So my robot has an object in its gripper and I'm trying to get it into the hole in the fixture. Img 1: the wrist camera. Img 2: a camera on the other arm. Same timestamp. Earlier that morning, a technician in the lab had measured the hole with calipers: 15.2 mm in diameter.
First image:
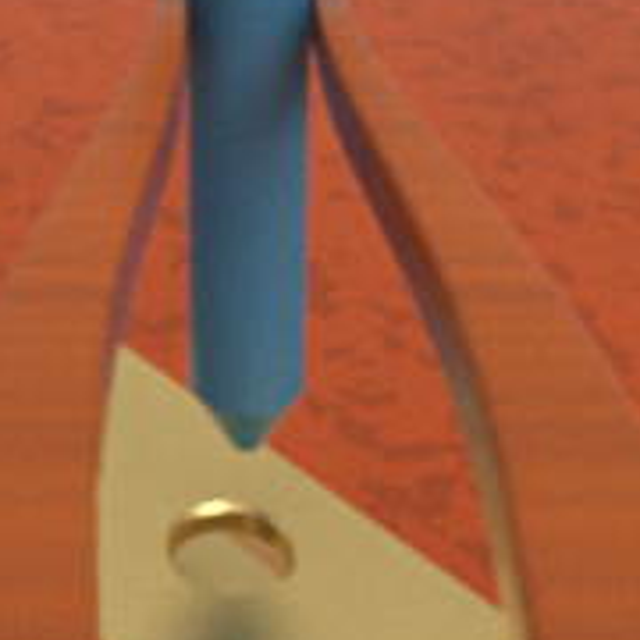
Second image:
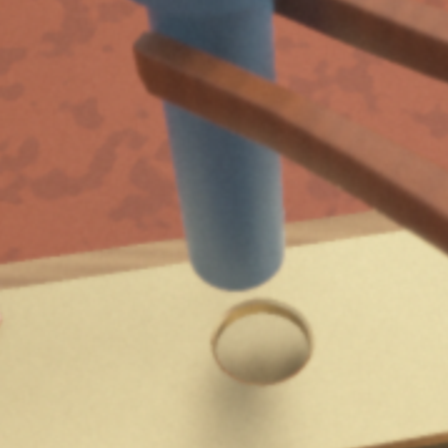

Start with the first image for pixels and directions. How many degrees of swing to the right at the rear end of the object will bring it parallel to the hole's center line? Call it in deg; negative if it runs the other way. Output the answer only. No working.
+3

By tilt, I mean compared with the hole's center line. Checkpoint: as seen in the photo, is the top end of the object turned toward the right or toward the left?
left

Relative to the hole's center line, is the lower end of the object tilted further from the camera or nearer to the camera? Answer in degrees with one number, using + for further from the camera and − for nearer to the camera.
-1

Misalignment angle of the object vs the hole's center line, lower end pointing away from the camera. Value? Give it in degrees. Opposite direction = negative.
-1

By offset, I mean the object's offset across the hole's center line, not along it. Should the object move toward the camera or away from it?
toward

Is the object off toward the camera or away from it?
away

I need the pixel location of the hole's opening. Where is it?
x=231, y=547

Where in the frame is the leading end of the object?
x=246, y=443

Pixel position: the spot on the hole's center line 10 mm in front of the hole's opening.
x=235, y=475

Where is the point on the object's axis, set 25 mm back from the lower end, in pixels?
x=247, y=256

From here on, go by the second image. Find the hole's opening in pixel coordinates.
x=262, y=341

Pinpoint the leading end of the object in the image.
x=240, y=282

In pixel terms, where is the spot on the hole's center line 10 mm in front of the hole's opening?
x=262, y=306

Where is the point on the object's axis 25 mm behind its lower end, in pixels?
x=229, y=182

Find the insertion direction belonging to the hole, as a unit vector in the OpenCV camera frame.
[-0.08, 0.52, 0.85]

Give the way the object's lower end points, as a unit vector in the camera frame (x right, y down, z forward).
[-0.04, 0.50, 0.87]

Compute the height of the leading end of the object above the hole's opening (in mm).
11

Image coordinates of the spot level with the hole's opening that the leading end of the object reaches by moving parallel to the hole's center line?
x=242, y=322

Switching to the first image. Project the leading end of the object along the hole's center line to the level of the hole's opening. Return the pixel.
x=241, y=522

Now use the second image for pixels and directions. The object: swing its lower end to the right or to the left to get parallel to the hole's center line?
Left

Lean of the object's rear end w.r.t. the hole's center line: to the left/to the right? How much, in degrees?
2° left
